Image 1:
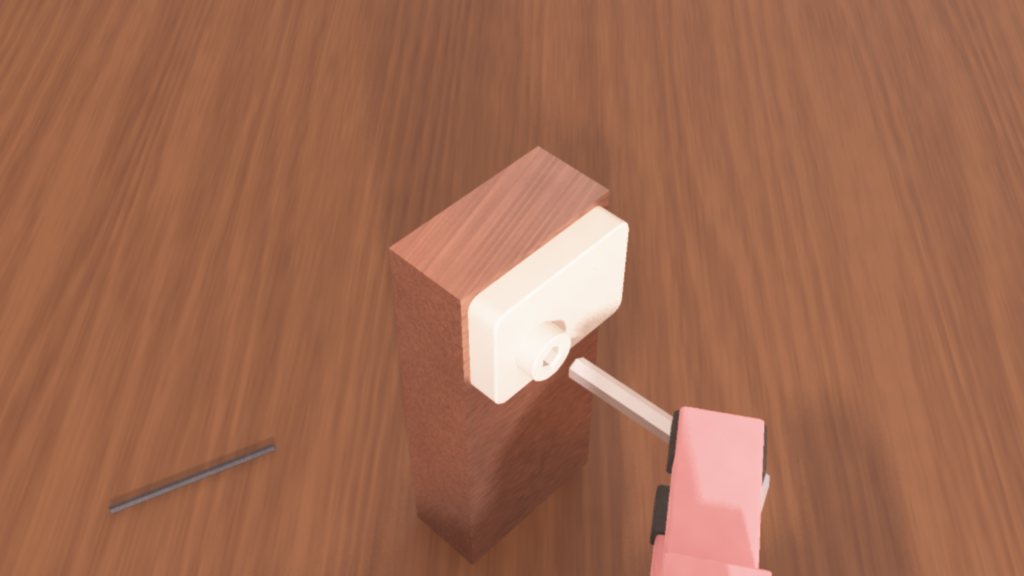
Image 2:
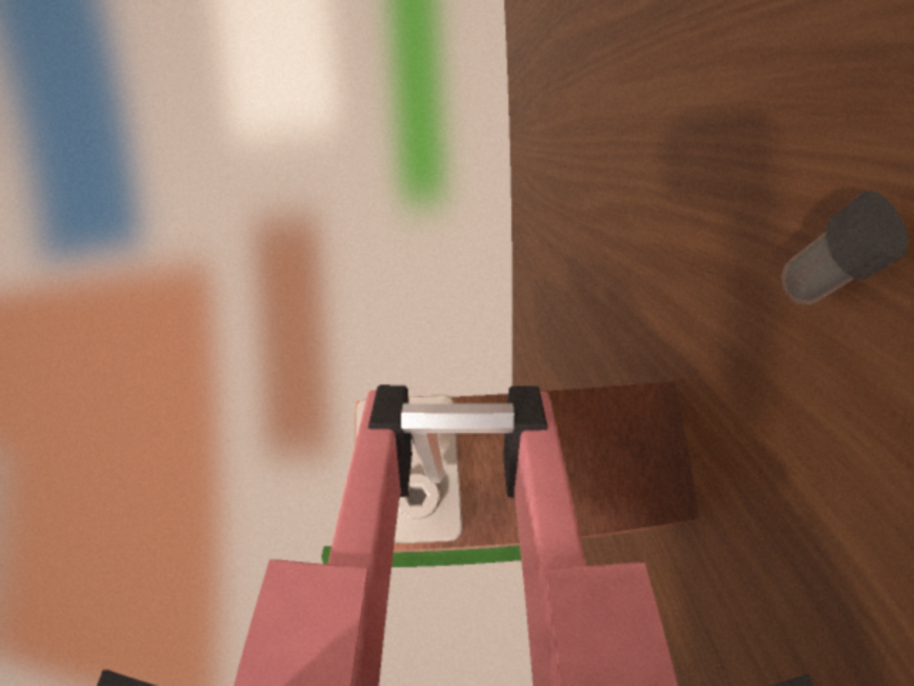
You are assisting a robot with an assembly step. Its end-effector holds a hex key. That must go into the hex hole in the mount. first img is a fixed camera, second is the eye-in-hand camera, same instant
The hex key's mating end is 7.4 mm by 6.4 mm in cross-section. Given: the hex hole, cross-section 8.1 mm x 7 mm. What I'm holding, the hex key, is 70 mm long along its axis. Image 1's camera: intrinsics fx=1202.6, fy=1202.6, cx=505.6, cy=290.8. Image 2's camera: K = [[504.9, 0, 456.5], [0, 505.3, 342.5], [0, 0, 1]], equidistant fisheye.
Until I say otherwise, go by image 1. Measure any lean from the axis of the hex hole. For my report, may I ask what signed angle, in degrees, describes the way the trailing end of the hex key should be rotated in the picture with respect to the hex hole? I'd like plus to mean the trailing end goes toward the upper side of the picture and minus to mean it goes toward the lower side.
-2°

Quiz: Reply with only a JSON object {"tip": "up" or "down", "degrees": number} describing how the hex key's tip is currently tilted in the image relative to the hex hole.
{"tip": "down", "degrees": 2}

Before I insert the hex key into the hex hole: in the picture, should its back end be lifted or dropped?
Dropped

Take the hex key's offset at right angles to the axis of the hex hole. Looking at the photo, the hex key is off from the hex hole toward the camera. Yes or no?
No

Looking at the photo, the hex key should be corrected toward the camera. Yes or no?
Yes

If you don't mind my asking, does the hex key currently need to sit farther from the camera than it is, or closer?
closer
